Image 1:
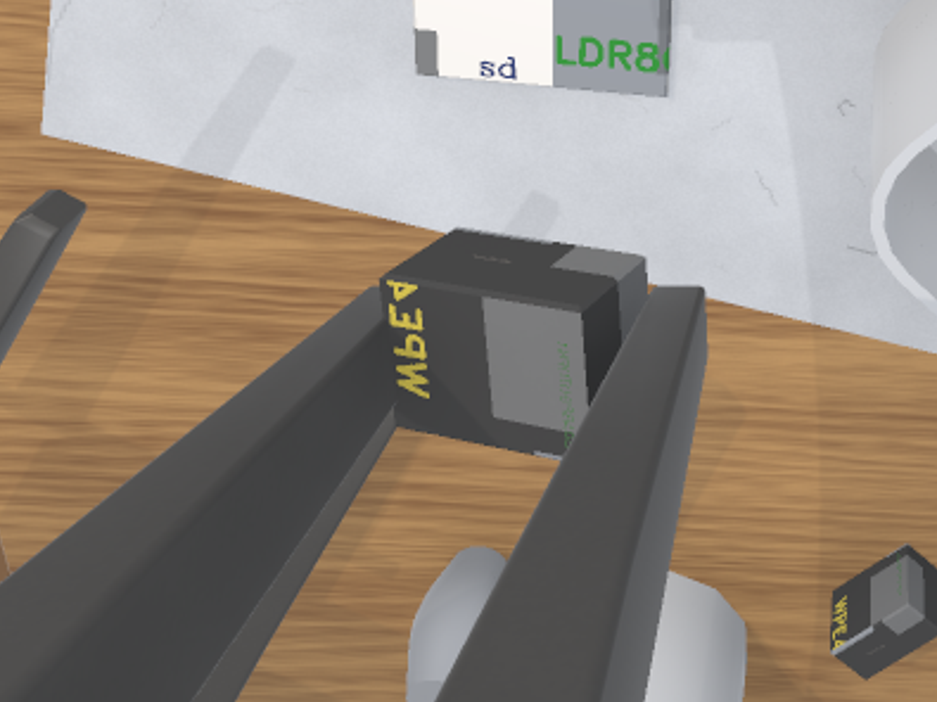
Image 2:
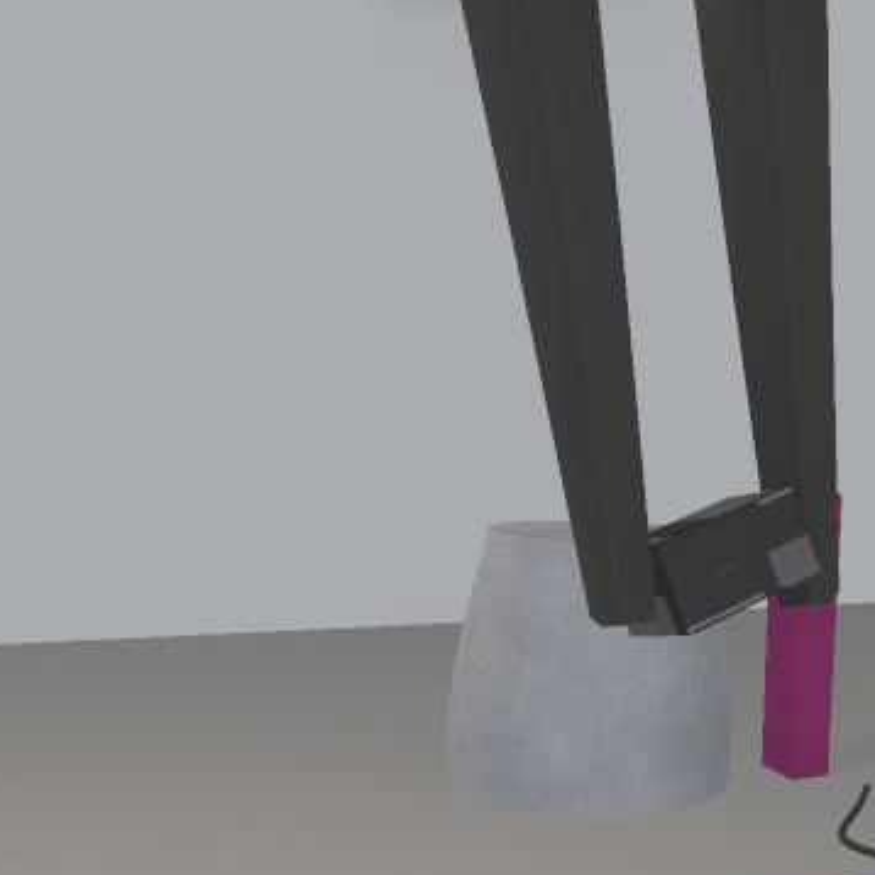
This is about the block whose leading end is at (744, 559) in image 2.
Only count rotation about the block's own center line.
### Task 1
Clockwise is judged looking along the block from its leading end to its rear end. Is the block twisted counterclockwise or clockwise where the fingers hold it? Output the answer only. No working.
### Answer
Counterclockwise
